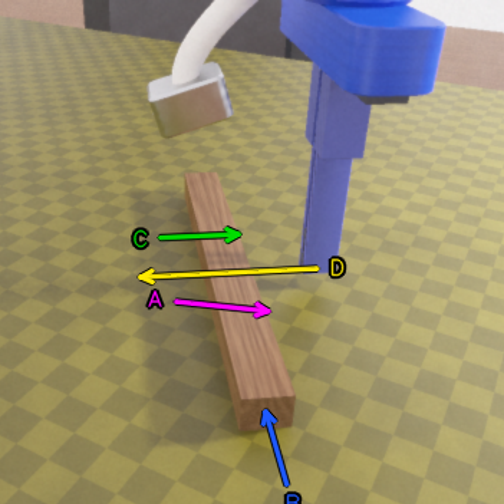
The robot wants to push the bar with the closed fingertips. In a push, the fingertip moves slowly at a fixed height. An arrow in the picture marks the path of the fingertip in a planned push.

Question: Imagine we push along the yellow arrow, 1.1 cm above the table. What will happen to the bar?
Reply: It slides, and turns clockwise by about 30° (seen from above).
